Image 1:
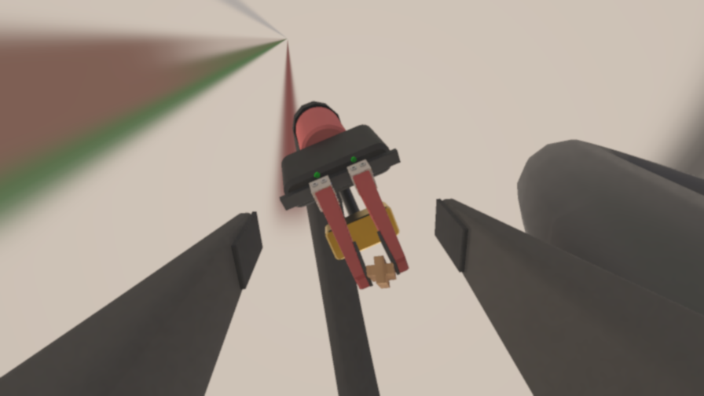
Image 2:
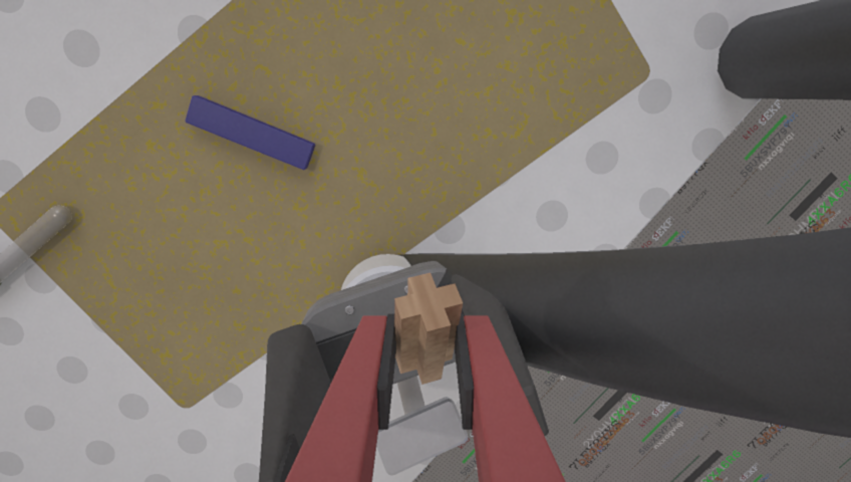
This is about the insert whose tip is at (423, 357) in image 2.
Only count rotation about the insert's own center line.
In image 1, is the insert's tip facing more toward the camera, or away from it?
Toward
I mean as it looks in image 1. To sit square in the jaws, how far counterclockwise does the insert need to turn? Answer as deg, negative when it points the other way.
18
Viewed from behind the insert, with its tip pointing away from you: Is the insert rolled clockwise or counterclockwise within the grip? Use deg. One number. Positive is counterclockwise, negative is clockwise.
18
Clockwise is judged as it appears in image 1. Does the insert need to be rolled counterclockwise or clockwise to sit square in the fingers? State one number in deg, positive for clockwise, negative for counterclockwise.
-18
